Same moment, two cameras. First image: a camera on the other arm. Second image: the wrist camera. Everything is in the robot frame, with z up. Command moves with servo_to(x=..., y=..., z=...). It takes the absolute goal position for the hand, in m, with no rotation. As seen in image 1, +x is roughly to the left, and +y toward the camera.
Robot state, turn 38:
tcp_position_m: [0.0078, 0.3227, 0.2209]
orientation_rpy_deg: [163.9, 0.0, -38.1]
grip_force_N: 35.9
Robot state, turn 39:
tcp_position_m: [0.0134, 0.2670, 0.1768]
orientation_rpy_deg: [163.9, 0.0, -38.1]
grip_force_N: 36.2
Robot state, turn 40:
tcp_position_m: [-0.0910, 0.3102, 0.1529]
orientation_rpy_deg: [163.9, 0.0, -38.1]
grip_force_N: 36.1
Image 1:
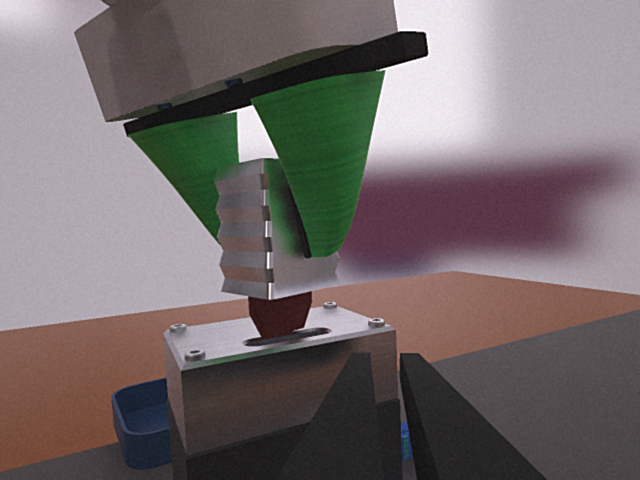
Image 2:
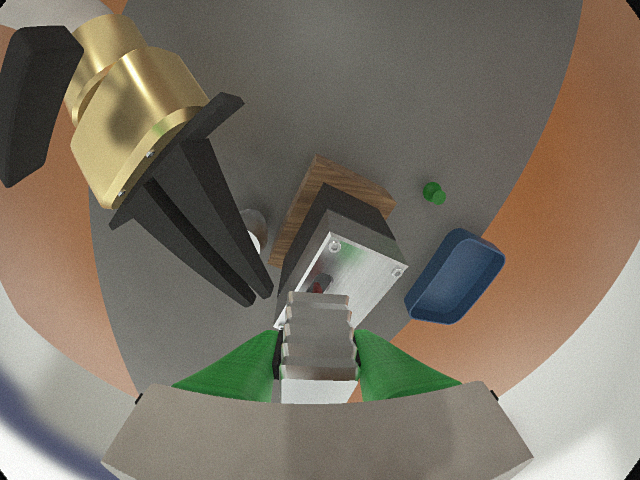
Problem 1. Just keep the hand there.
servo_to(x=-0.0910, y=0.3102, z=0.1529)
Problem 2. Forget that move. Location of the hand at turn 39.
[0.0134, 0.2670, 0.1768]
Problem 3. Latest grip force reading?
36.1 N
